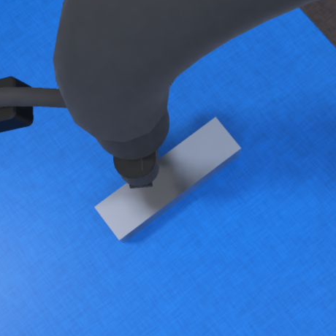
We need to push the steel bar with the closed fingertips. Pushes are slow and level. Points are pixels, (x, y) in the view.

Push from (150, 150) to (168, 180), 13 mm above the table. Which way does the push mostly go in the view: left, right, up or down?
down

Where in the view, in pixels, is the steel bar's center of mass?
(169, 180)

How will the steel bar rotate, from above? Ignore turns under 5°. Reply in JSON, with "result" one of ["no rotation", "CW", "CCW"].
{"result": "no rotation"}
